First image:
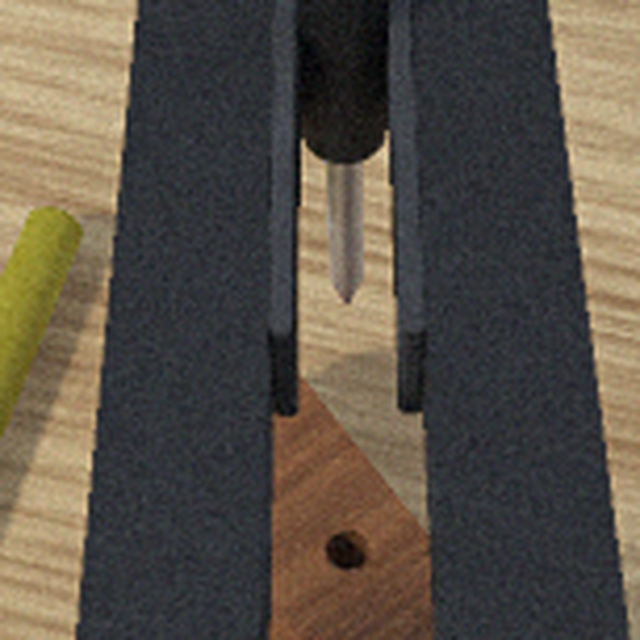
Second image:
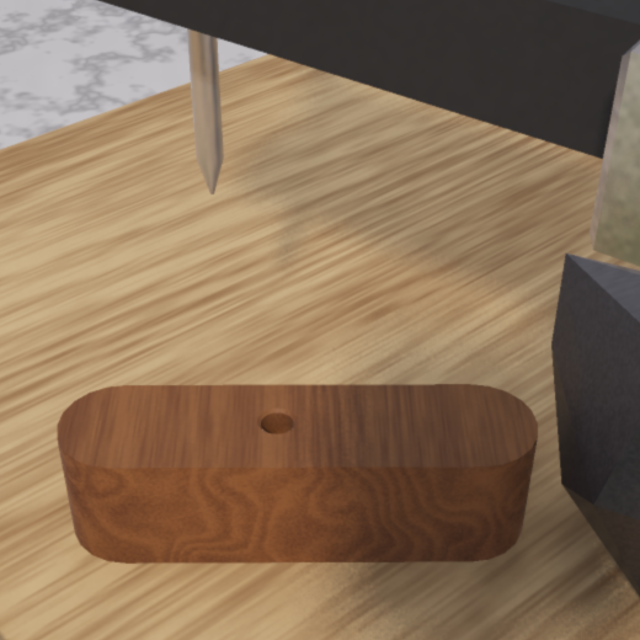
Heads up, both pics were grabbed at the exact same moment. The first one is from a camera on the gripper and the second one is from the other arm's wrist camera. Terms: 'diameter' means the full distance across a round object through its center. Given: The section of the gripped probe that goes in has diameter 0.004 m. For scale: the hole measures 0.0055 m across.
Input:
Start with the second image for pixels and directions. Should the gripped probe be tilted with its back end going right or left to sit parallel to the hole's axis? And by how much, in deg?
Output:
0 degrees
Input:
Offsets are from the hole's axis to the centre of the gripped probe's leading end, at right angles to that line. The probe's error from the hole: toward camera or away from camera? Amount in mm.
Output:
Away from camera, 6.4 mm.
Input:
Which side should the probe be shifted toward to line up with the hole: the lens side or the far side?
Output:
the lens side
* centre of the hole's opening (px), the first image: (348, 548)
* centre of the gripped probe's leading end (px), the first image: (346, 303)
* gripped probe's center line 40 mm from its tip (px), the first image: (343, 71)
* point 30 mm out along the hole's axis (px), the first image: (350, 430)
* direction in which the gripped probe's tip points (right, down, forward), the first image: [0.01, 0.65, 0.76]
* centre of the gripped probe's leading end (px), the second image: (212, 193)
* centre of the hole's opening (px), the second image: (277, 421)
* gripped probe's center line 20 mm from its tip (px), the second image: (204, 66)
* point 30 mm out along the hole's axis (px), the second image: (273, 270)
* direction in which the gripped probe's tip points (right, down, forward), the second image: [-0.01, 0.74, 0.67]
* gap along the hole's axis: 39.6 mm
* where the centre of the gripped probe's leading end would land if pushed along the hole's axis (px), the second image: (225, 398)
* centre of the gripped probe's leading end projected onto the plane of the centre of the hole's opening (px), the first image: (344, 472)
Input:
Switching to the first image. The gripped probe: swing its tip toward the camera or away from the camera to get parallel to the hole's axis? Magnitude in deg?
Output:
toward, 1 degree
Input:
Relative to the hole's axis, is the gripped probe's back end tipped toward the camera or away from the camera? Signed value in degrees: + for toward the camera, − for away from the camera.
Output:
1
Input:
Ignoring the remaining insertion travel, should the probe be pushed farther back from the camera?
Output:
No.
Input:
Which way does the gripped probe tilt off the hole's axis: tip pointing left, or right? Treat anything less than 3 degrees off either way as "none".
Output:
none
